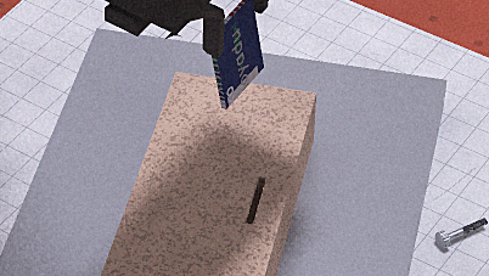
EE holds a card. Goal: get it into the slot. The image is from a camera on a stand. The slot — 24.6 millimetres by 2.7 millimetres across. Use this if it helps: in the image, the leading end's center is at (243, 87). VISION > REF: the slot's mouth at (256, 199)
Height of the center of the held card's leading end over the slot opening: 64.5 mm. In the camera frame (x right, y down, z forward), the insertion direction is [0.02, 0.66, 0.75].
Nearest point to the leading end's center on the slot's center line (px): (258, 71)
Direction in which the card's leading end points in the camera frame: [0.16, 0.67, 0.73]
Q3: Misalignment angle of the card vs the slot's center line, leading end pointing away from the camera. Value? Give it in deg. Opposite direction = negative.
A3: -1
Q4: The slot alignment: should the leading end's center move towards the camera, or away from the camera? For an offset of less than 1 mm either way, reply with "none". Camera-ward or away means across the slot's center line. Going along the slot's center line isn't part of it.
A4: Away
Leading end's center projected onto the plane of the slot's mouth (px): (241, 215)
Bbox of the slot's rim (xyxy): [245, 176, 266, 223]
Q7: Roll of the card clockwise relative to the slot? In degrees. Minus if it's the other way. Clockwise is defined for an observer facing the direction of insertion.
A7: 21
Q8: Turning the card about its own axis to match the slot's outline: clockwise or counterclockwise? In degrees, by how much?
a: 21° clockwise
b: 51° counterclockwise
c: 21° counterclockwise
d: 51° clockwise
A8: c
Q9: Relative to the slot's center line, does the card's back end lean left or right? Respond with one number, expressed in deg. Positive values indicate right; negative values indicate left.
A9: -8
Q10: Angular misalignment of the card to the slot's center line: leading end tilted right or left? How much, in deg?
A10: Right, 8°
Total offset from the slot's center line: 10.1 mm
